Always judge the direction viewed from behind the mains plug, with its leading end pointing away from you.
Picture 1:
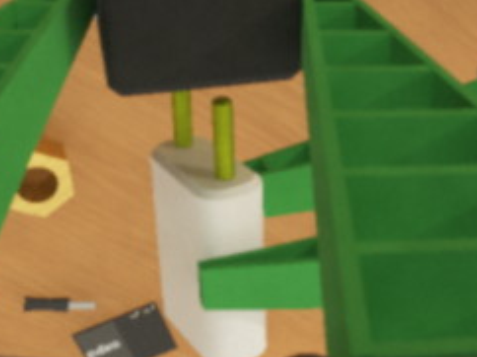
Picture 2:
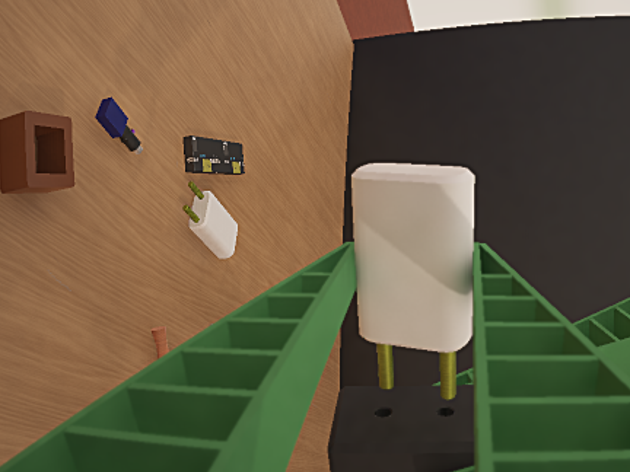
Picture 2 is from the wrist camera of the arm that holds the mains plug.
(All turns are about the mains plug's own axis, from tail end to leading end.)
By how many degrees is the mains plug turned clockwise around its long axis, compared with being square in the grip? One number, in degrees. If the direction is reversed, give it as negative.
14.5
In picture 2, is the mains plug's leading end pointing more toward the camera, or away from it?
Away
